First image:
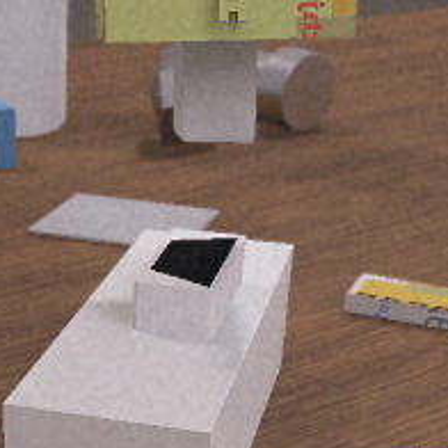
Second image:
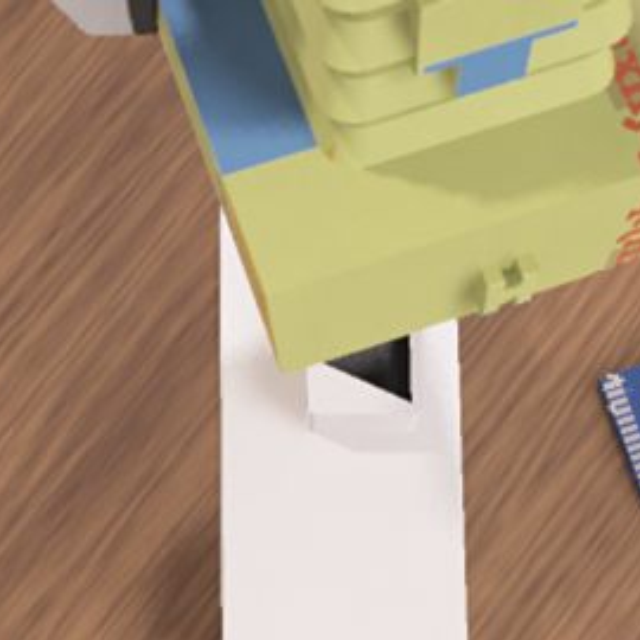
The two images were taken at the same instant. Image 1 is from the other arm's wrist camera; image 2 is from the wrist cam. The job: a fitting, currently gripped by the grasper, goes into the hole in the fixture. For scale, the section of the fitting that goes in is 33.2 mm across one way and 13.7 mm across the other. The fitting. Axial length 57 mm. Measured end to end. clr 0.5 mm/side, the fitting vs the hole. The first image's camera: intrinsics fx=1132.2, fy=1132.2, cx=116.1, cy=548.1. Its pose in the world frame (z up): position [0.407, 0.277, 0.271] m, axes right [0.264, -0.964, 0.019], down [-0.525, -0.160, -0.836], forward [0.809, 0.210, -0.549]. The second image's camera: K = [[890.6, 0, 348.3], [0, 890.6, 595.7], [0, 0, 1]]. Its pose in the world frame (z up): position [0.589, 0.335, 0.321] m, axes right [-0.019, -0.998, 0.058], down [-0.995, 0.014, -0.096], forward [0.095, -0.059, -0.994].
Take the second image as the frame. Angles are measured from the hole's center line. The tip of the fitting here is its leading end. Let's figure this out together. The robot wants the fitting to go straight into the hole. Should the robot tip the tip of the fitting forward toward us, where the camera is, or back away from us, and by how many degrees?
Back away from us, 6 degrees.
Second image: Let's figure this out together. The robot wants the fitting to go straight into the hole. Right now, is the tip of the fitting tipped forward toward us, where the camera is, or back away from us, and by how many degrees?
Forward toward us, 6 degrees.
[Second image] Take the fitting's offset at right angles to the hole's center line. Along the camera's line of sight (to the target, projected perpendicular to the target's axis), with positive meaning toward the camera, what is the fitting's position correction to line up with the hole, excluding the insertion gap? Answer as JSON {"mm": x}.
{"mm": 2.5}
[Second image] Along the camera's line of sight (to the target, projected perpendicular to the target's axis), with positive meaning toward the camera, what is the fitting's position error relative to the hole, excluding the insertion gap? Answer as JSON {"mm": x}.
{"mm": -2.5}
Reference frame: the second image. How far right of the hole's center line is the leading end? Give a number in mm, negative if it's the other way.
1.4
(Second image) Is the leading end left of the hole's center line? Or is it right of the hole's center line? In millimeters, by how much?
Right, 1.4 mm
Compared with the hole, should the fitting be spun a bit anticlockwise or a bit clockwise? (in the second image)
clockwise
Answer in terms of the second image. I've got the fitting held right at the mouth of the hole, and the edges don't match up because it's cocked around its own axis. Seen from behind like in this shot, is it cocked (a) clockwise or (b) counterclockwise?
b
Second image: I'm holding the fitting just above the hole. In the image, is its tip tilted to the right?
Yes
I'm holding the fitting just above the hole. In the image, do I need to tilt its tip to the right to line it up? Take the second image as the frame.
No
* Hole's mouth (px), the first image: (192, 257)
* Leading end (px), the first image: (210, 135)
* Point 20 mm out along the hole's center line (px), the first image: (197, 165)
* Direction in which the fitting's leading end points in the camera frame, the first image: [0.02, 0.90, 0.43]
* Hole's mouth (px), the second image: (362, 295)
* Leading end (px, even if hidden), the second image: (391, 192)
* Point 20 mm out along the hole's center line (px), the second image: (373, 231)
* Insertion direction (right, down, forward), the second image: [-0.06, 0.10, 0.99]
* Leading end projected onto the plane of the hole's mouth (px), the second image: (374, 282)
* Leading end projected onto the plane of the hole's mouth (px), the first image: (202, 255)
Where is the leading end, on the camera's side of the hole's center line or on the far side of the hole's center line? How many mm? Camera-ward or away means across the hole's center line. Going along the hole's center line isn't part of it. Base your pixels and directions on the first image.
Far side, 1.8 mm
